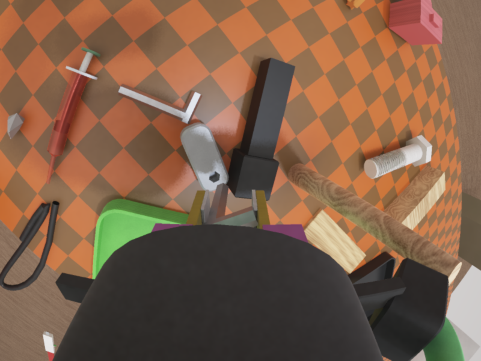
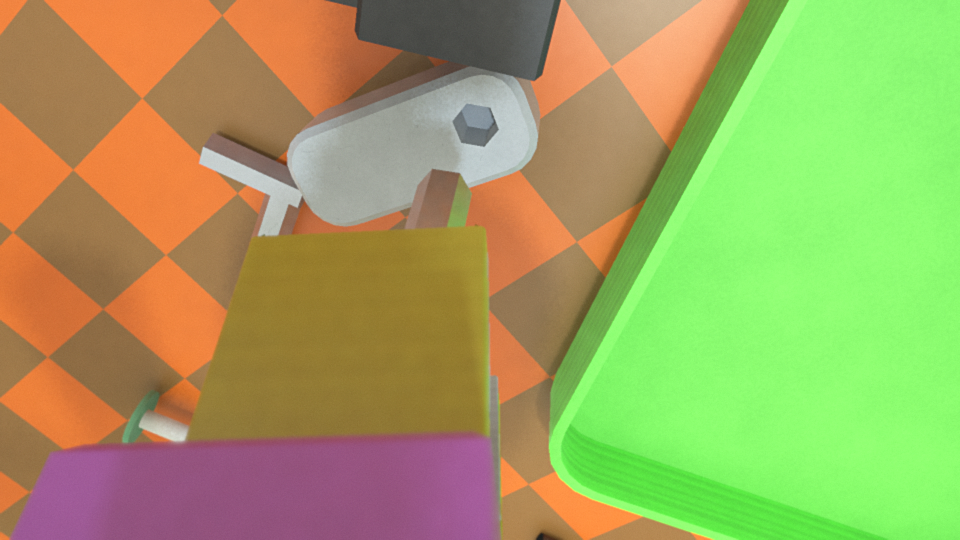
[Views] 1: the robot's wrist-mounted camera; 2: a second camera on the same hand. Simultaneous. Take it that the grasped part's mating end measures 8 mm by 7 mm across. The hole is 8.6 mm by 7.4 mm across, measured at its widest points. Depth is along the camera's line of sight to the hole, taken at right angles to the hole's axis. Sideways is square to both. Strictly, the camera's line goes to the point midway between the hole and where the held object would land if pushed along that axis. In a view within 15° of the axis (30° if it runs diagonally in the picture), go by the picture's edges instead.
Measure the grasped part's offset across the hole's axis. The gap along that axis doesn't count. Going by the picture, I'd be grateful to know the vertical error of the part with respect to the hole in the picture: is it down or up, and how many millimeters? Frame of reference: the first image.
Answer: Up, 1.3 mm
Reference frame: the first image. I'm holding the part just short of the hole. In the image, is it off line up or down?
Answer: up
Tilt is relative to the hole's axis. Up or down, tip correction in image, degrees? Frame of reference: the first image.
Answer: Up 2°
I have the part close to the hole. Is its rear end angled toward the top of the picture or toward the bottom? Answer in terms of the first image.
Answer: Top
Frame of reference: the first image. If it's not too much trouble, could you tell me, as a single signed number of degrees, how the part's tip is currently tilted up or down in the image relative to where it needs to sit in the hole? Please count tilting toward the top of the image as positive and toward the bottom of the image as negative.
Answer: -2°
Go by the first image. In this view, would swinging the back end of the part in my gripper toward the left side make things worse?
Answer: Yes
